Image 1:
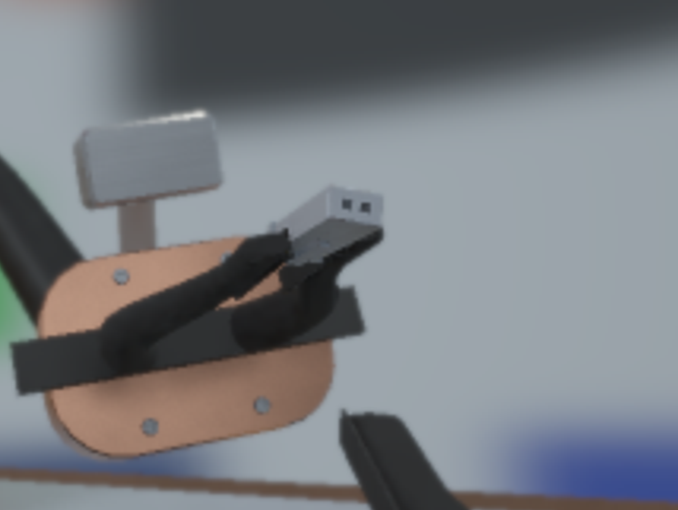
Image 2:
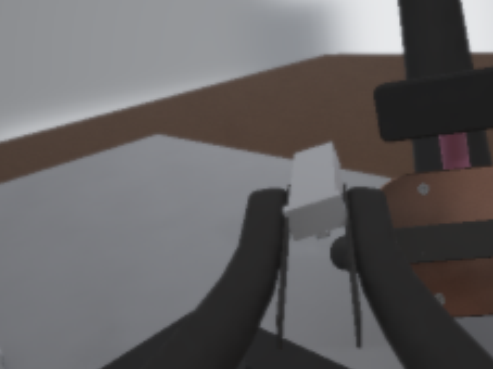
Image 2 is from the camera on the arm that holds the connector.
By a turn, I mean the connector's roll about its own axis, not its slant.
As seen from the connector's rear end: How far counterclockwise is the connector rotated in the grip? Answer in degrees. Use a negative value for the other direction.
+18

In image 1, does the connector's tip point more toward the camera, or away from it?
Toward

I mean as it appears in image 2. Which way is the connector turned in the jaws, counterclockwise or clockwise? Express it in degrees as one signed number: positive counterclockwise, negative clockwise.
+18

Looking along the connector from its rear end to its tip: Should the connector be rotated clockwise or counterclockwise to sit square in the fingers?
Clockwise
